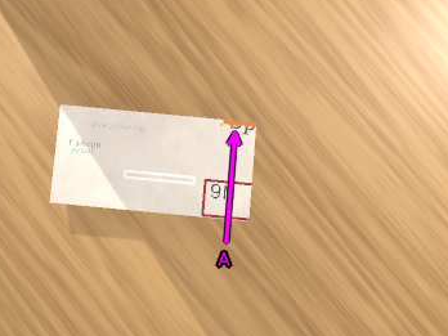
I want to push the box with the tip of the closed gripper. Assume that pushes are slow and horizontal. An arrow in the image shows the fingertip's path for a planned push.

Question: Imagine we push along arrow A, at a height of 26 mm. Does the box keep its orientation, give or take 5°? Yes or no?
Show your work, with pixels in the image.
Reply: The push goes from (226, 241) to (234, 133).
In the image, it goes mostly up.
The center of mass is at (153, 160).
The push's line passes right of the center of mass.
Pushing up, right of the center of mass, turns it counterclockwise.
Answer: No
